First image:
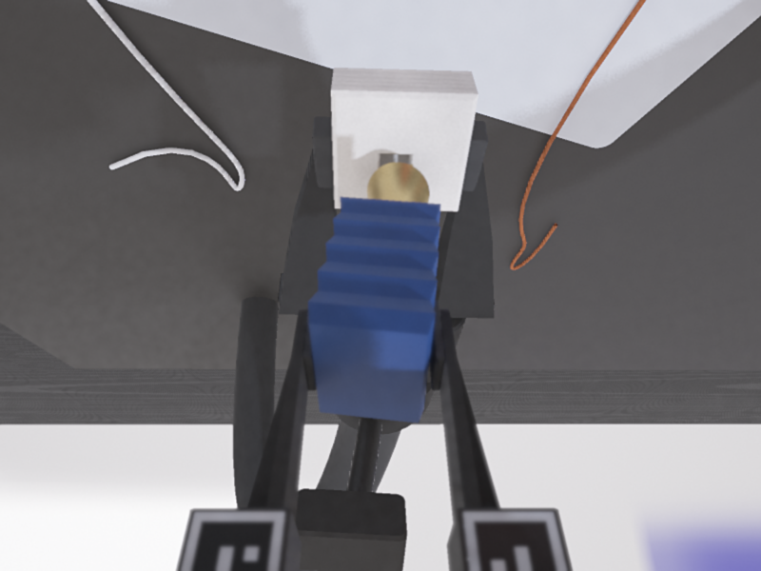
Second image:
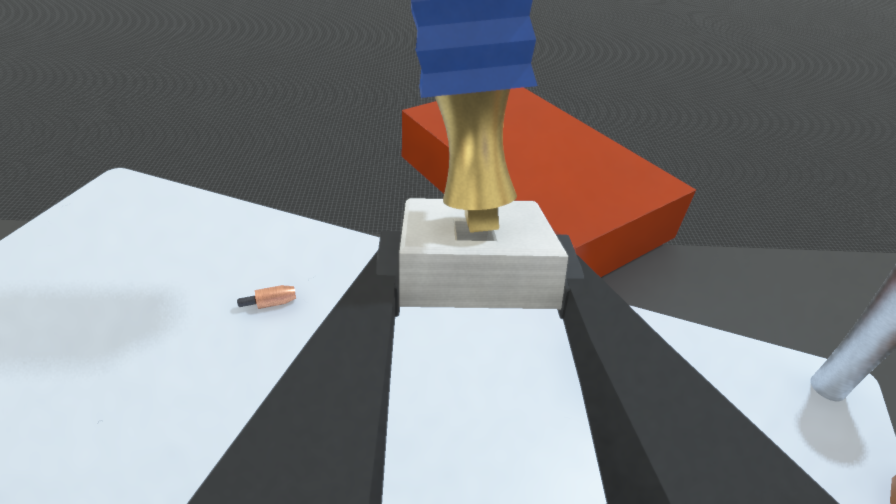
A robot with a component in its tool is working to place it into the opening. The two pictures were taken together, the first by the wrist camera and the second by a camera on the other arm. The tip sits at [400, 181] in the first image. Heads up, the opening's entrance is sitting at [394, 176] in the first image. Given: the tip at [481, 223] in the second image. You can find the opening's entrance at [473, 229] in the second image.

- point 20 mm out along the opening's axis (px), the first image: [396, 214]
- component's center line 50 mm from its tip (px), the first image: [383, 286]
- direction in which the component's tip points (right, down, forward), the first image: [0.12, -0.69, 0.72]
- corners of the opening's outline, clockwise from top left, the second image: [454, 219], [488, 219], [494, 240], [457, 239]
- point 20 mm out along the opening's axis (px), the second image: [478, 158]
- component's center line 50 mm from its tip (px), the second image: [467, 26]
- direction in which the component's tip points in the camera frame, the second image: [0.09, 0.92, 0.37]
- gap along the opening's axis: 2 mm
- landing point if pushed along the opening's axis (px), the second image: [481, 230]
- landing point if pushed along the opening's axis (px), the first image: [399, 178]

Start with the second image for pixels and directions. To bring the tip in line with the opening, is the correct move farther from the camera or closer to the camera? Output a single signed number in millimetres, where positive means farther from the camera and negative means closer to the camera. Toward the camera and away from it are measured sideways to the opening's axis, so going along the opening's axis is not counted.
0

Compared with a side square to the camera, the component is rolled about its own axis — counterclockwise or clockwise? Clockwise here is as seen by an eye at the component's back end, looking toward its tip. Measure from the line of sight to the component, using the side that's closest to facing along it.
counterclockwise

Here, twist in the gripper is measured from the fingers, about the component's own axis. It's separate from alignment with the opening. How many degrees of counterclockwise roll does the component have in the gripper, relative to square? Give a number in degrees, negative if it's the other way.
0

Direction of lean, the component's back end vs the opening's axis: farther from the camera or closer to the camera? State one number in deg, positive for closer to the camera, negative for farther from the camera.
-1

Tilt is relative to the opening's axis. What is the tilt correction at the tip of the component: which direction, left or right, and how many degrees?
Left, 7°

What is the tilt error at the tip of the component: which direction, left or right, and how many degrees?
Right, 7°
